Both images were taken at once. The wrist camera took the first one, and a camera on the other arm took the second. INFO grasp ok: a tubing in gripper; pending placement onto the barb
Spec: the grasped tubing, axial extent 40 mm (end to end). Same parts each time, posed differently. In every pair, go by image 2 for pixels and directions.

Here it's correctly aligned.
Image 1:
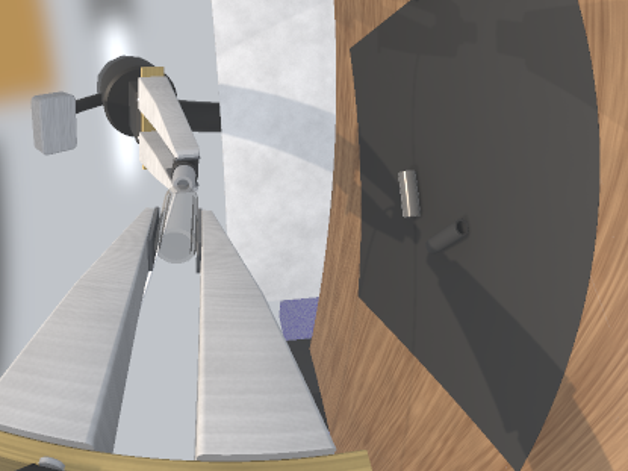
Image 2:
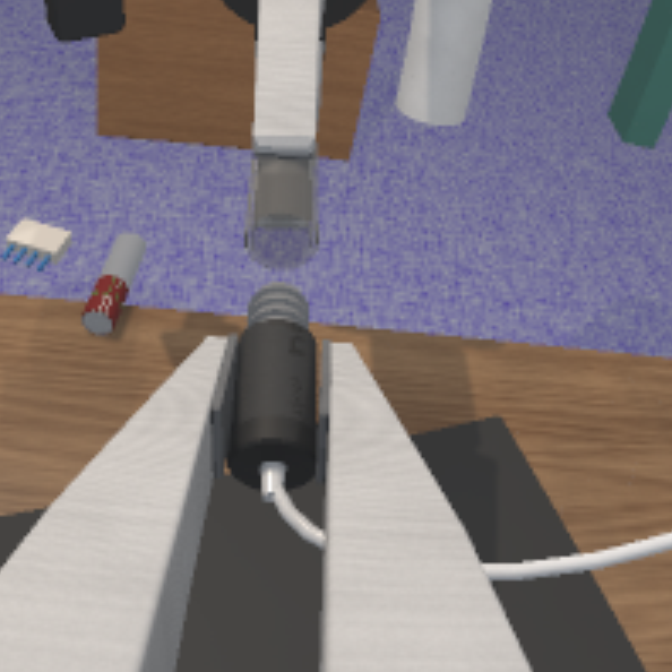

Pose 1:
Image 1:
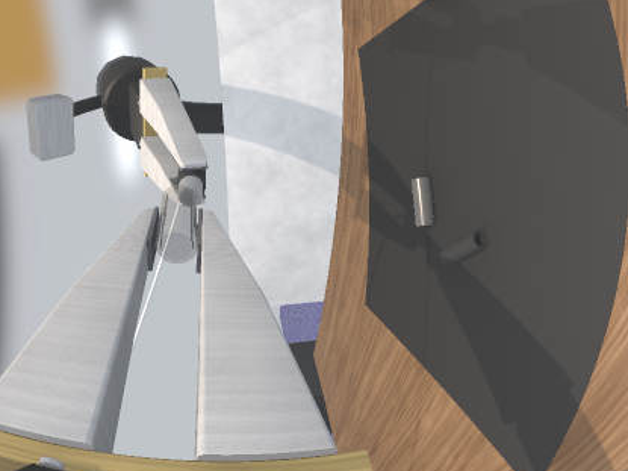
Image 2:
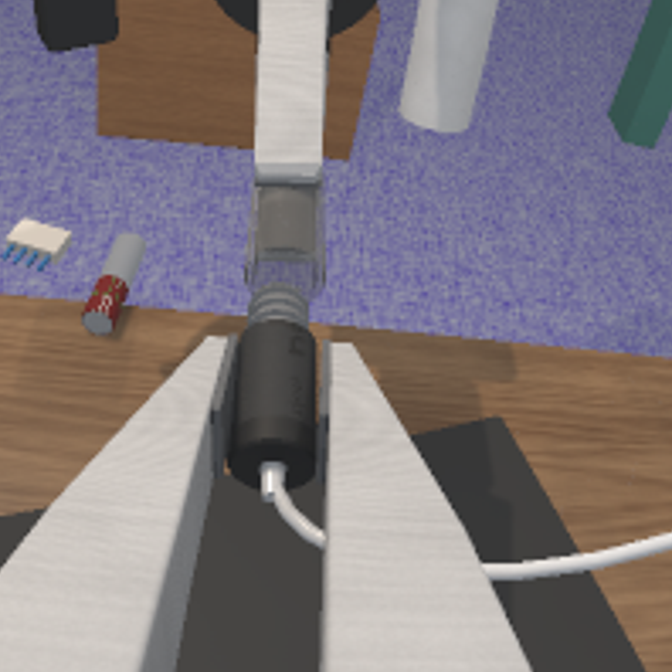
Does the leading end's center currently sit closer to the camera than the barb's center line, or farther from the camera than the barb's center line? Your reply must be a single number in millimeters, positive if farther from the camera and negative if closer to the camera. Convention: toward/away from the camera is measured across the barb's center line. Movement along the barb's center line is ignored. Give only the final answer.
-5
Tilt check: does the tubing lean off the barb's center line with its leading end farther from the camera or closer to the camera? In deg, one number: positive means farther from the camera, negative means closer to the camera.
-2
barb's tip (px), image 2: [279, 299]
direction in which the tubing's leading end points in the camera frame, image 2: [0.00, 0.69, -0.72]

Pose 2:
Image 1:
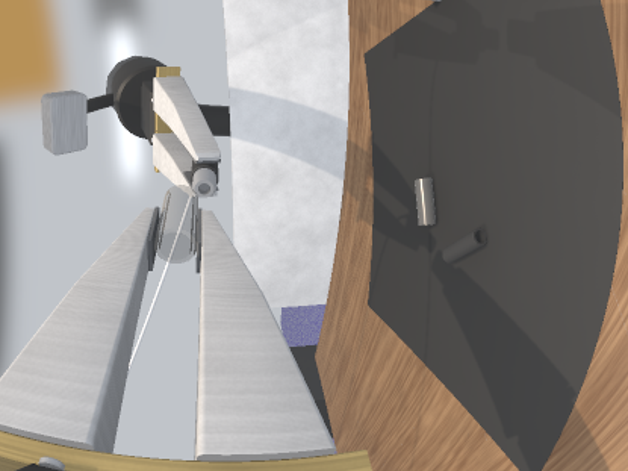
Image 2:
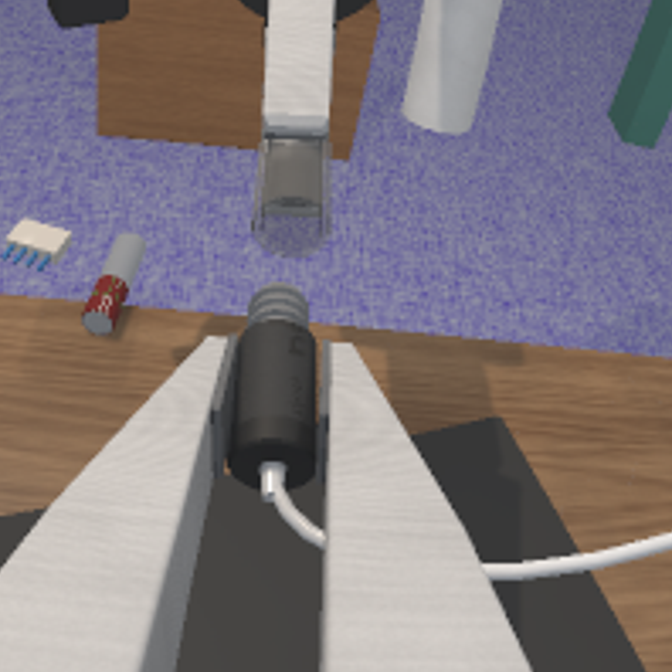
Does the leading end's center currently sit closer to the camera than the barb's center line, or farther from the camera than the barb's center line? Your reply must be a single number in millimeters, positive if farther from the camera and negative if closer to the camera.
-11
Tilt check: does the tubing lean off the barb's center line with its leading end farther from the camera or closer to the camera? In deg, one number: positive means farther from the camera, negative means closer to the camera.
-1
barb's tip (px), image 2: [279, 299]
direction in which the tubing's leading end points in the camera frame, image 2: [-0.01, 0.71, -0.71]
